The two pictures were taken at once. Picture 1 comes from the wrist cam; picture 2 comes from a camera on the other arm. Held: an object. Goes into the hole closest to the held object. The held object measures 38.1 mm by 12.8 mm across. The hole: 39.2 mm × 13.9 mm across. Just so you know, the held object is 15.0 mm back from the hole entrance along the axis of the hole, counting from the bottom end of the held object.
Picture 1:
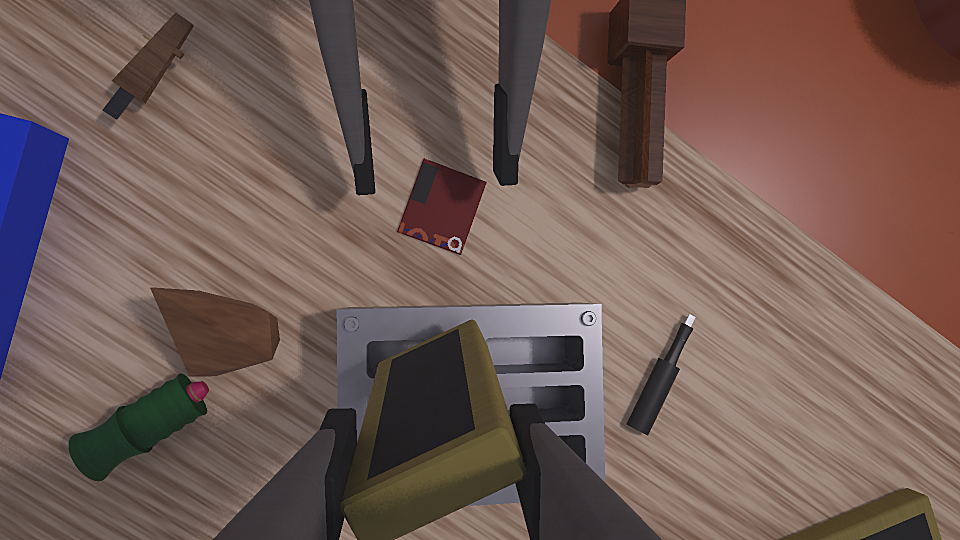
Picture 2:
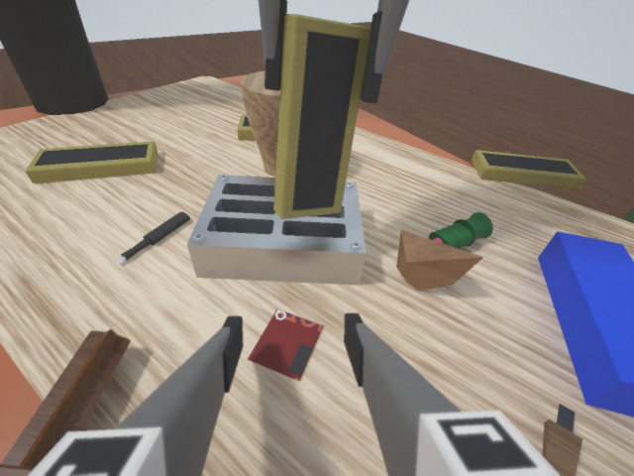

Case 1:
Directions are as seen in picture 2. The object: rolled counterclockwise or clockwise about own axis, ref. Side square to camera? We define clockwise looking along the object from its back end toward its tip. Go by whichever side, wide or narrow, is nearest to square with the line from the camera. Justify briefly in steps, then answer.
Across its tip, its midline runs from [278, 214] to [335, 209]
Square to the camera, that would run from [276, 208] to [338, 215]
So it's rolled about 27° counterclockwise
Final answer: Counterclockwise
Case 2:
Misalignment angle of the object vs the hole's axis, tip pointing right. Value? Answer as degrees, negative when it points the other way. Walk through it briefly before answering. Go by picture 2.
Tip at [307, 211]
50 mm back along its center line: [318, 122]
If it were straight, that would be at [311, 128]
The difference has a component of 5.9 px right
At about 2.05 px/mm, that's 5.9 / 2.05 = 2.9 mm
Its back end leans asin(2.9 / 50) = 3° that way, so its tip points left
Final answer: -3
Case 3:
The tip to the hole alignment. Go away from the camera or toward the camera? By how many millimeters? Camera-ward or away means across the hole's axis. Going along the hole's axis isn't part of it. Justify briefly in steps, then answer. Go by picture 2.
Tip at [307, 211], hole at [314, 229]
Gap along the axis ≈ 15.0 mm
Pushed straight in, it lands at [307, 231]
Its miss has a component of 2.6 px toward the camera
Scale that way ≈ 1.07 px/mm
Offset = 2.6 / 1.07 = 2.4 mm
Final answer: 2.4 mm away
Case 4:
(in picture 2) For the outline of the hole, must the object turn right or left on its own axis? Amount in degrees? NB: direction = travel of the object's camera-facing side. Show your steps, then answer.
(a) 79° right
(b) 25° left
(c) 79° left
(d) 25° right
Across its tip, its midline runs from [278, 214] to [335, 209]
Matched to the hole, that would run from [276, 208] to [338, 215]
So it's rolled about 25° right
Final answer: b
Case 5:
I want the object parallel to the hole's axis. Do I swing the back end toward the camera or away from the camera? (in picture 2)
Toward
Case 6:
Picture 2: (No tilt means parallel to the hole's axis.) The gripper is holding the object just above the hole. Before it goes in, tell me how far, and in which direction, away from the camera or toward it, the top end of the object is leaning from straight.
11 degrees, away from the camera
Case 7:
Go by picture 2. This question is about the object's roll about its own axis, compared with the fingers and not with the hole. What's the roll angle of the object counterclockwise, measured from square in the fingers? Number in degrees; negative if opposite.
25
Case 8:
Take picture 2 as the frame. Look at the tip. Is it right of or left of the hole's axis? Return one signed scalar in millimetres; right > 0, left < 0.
-4.4
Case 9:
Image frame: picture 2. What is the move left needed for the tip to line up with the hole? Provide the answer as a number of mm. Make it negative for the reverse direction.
-4.4
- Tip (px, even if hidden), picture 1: [433, 355]
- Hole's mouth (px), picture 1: [419, 358]
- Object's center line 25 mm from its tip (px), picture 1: [433, 379]
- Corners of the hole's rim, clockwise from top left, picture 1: [366, 341], [470, 338], [471, 375], [366, 378]
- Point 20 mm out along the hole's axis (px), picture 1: [421, 364]
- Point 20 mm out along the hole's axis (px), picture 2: [316, 202]
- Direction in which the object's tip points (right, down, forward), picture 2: [-0.12, 0.85, 0.52]
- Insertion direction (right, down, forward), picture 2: [-0.06, 0.74, 0.68]
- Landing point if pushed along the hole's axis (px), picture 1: [430, 351]
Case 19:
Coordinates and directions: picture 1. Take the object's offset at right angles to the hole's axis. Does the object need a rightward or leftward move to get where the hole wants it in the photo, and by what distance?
Leftward, 4.3 mm
